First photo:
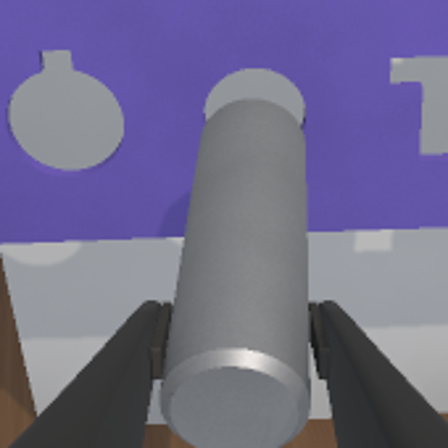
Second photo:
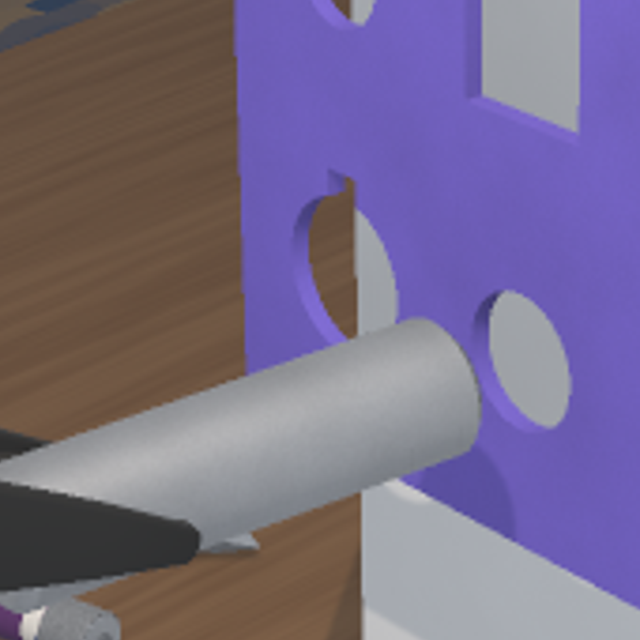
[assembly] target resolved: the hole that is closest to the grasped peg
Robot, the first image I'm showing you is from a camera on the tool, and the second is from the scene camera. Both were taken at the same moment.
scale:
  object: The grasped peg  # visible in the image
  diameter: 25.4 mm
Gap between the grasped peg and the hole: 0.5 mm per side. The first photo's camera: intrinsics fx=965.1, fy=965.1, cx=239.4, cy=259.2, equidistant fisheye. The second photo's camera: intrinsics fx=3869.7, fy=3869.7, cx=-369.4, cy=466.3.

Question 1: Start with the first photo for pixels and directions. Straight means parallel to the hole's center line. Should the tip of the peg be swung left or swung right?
It should be swung left.

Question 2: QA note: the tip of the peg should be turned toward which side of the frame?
Left

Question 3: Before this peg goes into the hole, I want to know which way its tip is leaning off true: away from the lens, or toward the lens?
Toward the lens

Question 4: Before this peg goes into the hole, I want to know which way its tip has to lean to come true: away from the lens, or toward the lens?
Away from the lens
